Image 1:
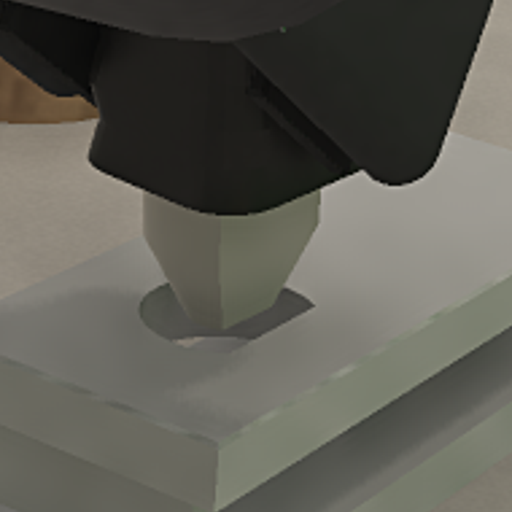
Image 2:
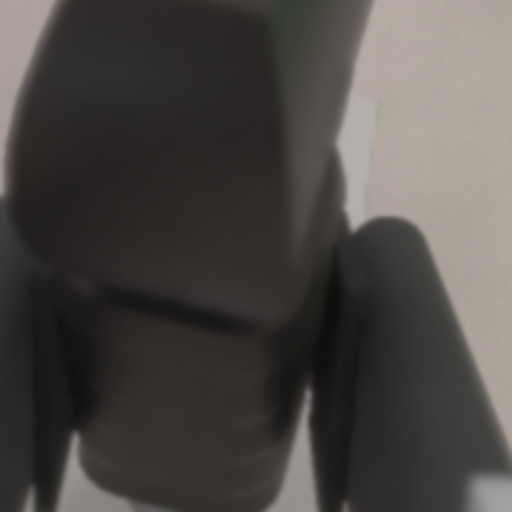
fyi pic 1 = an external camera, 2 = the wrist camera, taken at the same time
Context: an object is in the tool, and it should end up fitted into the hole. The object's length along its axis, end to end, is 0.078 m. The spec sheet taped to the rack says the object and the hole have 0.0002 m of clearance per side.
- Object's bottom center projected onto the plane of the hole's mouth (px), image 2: [195, 471]
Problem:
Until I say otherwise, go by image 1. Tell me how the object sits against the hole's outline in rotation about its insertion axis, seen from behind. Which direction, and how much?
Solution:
Clockwise, 6 degrees
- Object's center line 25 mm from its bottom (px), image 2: [199, 353]
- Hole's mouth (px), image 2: [196, 469]
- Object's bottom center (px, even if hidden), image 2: [195, 469]
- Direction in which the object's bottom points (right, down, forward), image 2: [-0.05, 0.45, 0.89]
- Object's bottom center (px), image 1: [229, 310]
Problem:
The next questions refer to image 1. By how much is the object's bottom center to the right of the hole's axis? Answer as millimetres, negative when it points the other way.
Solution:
-0.1
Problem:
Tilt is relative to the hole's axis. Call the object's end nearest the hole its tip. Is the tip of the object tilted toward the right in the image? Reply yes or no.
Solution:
yes
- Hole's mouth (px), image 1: [230, 313]
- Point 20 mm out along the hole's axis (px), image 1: [246, 100]
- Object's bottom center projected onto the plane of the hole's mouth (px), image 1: [228, 313]
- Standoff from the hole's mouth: 0.4 mm
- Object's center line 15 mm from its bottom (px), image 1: [235, 153]
